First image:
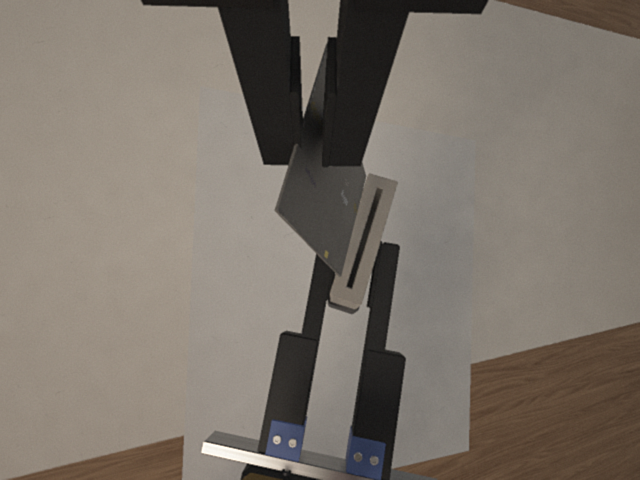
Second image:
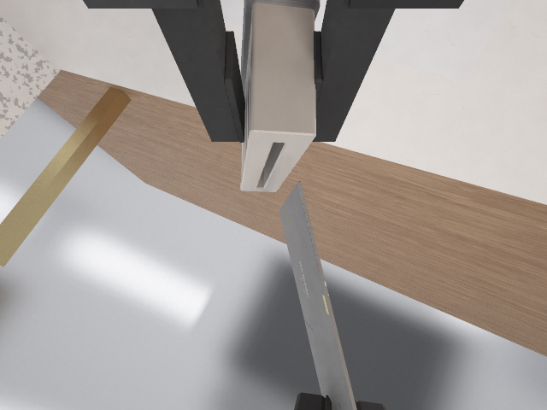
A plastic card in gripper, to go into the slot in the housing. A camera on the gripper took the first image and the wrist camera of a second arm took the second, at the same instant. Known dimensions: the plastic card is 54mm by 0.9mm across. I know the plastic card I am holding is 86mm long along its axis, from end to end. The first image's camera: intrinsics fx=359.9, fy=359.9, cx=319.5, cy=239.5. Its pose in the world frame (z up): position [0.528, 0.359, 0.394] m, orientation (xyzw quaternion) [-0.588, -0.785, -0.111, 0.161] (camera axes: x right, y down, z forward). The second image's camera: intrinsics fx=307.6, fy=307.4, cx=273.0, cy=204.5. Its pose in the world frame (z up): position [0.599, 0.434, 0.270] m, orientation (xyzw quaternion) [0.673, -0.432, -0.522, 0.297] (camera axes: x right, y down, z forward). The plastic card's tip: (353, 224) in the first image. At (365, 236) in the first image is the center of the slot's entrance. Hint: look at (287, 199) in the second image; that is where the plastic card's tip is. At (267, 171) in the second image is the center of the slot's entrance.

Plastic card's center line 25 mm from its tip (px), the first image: (344, 205)
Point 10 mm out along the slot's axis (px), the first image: (367, 231)
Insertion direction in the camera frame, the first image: [0.03, 0.24, 0.97]
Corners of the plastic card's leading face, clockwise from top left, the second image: (296, 182), (300, 181), (281, 209), (279, 209)
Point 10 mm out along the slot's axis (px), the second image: (267, 199)
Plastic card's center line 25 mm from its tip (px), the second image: (303, 268)
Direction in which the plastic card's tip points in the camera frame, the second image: [-0.22, -0.97, 0.14]
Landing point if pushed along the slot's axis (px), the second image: (287, 173)
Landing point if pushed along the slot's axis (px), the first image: (352, 230)
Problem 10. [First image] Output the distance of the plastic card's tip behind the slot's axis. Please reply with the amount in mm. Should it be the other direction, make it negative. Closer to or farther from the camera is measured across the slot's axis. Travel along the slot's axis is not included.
1.2
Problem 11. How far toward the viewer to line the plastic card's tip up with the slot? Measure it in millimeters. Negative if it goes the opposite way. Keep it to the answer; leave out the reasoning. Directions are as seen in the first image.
1.2
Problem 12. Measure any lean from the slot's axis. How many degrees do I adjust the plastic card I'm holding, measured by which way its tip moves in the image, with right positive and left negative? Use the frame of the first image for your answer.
-13.3°
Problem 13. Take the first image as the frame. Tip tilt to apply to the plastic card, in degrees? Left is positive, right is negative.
+13.3°
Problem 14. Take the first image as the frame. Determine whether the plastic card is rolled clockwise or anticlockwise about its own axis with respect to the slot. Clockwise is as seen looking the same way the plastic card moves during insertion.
Anticlockwise
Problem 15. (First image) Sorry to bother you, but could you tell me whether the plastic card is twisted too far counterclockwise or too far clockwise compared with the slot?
Counterclockwise
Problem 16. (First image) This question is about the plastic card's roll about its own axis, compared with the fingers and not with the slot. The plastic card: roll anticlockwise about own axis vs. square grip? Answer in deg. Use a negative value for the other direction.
-15.1
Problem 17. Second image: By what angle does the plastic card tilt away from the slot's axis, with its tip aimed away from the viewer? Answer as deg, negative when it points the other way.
-1.4
